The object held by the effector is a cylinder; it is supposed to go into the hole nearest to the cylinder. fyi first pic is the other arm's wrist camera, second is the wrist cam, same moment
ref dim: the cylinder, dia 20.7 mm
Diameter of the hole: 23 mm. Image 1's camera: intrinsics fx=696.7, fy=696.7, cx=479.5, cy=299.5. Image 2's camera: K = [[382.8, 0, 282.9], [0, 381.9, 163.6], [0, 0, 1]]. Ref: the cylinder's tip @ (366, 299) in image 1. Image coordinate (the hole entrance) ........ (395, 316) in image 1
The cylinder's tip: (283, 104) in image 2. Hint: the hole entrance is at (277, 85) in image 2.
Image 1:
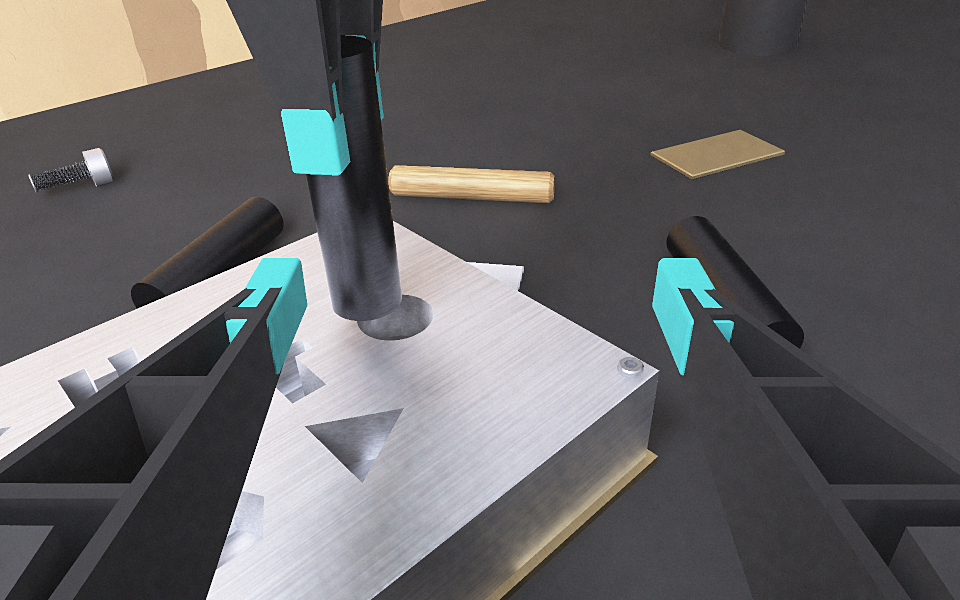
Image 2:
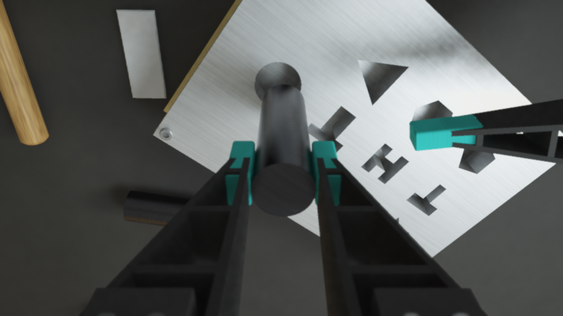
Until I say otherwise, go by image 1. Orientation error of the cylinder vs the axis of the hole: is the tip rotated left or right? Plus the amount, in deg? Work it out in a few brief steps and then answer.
Tip at (366, 299)
30 mm back along its center line: (352, 209)
If it were straight, that would be at (352, 209)
The difference has a component of 0.0 px left
At about 3.77 px/mm, that's 0.0 / 3.77 = 0.0 mm
Its tail end leans asin(0.0 / 30) = 0° that way
=> 0 deg
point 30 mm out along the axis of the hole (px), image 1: (384, 229)
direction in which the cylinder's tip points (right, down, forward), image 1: [0.03, 0.81, 0.58]
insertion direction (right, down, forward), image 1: [0.03, 0.81, 0.58]
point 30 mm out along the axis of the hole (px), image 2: (277, 109)
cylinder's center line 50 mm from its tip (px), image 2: (283, 156)
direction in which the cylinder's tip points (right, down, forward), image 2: [0.00, -0.51, 0.86]
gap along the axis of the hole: 7.5 mm
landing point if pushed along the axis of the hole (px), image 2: (283, 99)
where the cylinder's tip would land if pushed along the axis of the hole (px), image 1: (370, 320)
